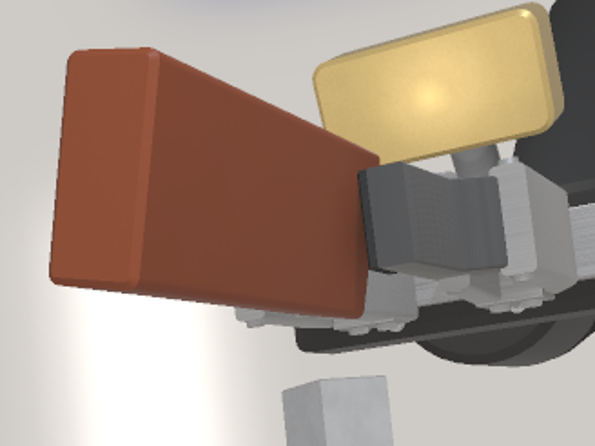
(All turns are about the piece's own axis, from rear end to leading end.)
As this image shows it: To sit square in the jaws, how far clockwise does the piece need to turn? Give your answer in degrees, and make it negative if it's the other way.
-14
